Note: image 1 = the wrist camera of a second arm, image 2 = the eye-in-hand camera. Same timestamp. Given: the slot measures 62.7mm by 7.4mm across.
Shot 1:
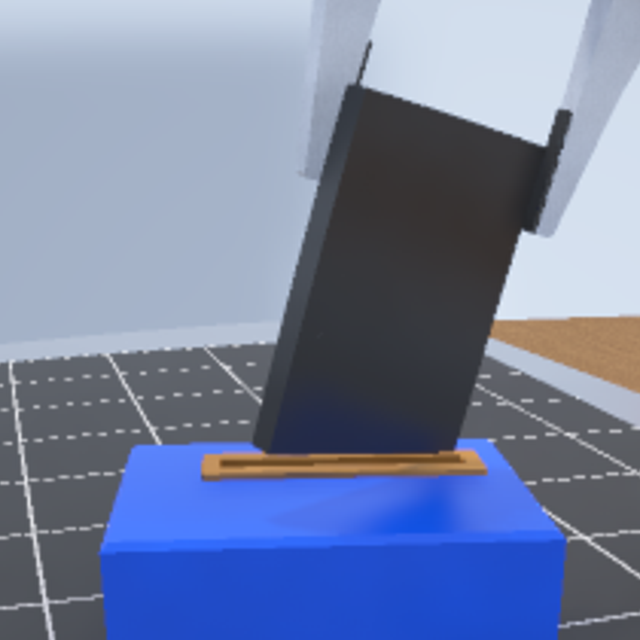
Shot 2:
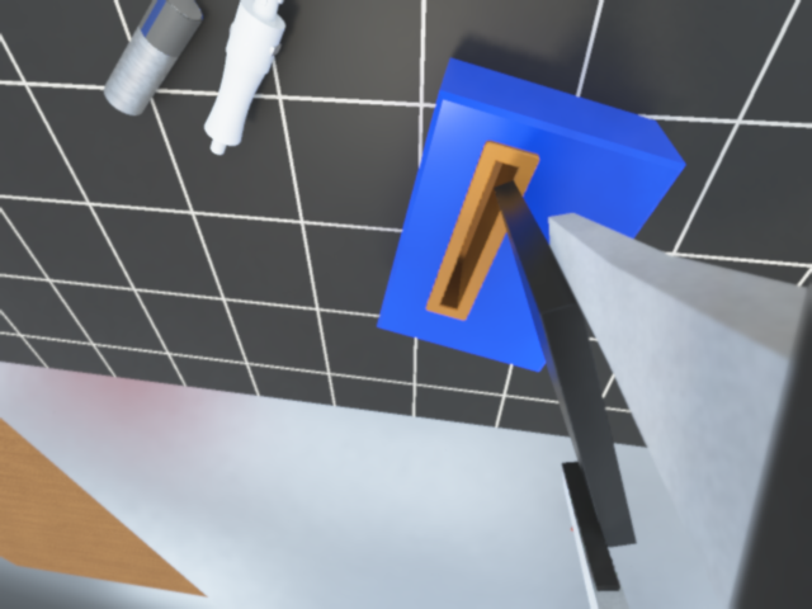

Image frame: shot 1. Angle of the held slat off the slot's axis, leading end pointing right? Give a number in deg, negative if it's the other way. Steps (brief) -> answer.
Leading end at [360, 449]
50 mm back along its center line: [416, 247]
If it were straight, that would be at [364, 240]
The difference has a component of 52.1 px right
At about 4.38 px/mm, that's 52.1 / 4.38 = 11.9 mm
Its back end leans asin(11.9 / 50) = 14° that way, so its leading end points left
=> -14

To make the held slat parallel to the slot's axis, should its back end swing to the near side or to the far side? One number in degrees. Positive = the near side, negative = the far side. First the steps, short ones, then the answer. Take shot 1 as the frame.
If it were straight, the held slat would be seen about 74° from end-on
It's seen about 75° from end-on
Its back end leans 75 - 74 = 1° to the far side, so its leading end points to the near side
=> 1

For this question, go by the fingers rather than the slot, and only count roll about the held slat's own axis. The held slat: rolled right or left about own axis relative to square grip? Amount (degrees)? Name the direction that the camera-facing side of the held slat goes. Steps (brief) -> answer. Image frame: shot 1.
Across its leading end, its midline runs from [351, 444] to [368, 454]
Square in the fingers, that would run from [353, 444] to [367, 454]
So it's rolled about 10° right
=> right, 10°

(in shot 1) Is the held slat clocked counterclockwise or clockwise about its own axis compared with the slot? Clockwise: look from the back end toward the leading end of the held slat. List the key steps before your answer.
Across its leading end, its midline runs from [351, 444] to [368, 454]
Matched to the slot, that would run from [358, 445] to [361, 453]
So it's rolled about 36° counterclockwise
=> counterclockwise

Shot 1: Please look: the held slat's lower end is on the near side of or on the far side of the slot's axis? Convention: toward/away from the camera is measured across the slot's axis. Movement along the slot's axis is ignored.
near side

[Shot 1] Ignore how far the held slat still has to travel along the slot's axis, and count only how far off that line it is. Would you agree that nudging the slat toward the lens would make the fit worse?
Yes
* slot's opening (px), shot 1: [343, 460]
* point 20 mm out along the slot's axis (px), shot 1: [344, 384]
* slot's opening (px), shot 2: [474, 245]
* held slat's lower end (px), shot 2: [527, 269]
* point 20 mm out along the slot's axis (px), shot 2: [471, 280]
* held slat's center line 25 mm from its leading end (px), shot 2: [540, 303]
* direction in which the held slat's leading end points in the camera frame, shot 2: [0.08, -0.49, 0.87]
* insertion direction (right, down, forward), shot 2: [0.16, -0.67, 0.72]
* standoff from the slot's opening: 8.4 mm
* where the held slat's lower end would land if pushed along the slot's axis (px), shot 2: [526, 255]
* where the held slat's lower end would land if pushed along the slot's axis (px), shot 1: [359, 482]

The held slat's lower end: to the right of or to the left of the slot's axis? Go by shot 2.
right
